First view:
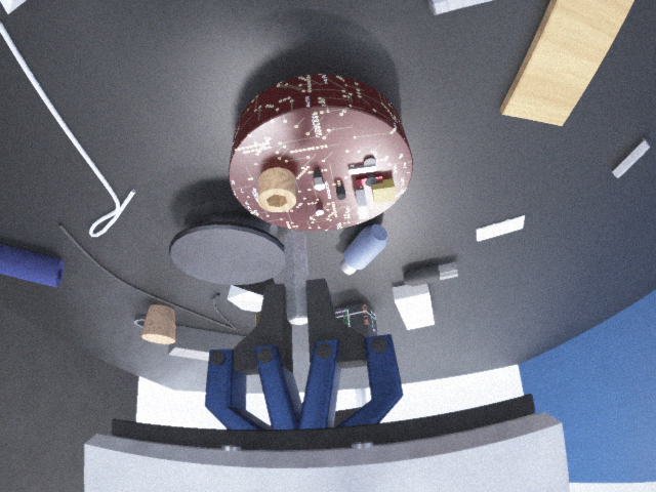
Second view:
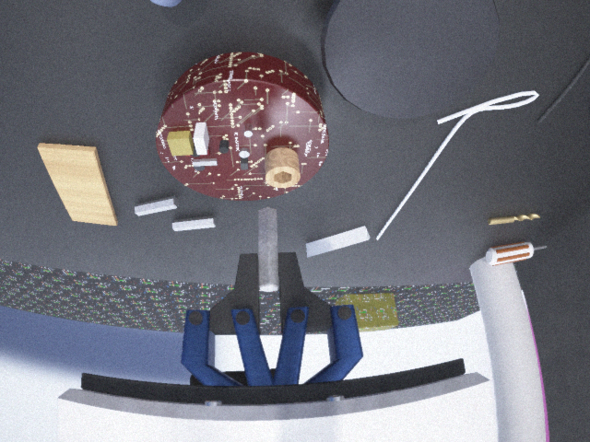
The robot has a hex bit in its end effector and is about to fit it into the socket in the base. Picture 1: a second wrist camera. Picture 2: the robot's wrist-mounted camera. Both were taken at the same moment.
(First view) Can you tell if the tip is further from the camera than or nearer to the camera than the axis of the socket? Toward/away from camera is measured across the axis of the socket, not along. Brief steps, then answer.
The first view: tip at (295, 235), socket at (277, 201)
The second view: tip at (267, 211), socket at (282, 177)
Let g be the gap along the axis, d the offset away from the first view's camera, and s the offset to the right in the first view
s ≈ 6.6 mm
In the first view it looks 12.0 mm out along the axis: 0.79 g + 0.61 d - 0.02 s = 12.0
In the second view it looks 13.0 mm out along the axis: 0.79 g - 0.59 d - 0.19 s = 13.0
Solving: g = 16.7 mm, d = -1.8 mm
Answer: nearer
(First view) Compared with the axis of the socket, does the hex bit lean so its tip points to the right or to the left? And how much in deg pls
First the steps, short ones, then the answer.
Tip at (295, 235)
30 mm back along its center line: (299, 315)
If it were straight, that would be at (297, 315)
The difference has a component of 1.6 px to the right
At about 3.16 px/mm, that's 1.6 / 3.16 = 0.5 mm
Its rear end leans asin(0.5 / 30) = 1° that way, so its tip points to the left
Answer: left, 1 degree
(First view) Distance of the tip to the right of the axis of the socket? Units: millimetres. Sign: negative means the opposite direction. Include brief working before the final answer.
Tip at (295, 235), socket at (277, 201)
Gap along the axis ≈ 16.8 mm
Pushed straight in, it lands at (294, 198)
Its miss has a component of 17.2 px to the right
Scale that way ≈ 2.6 px/mm
Offset = 17.2 / 2.6 = 6.6 mm
Answer: 6.6
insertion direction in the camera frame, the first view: [-0.06, -0.85, 0.53]
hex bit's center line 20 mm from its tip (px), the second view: (268, 257)
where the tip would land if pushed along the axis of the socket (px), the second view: (266, 178)
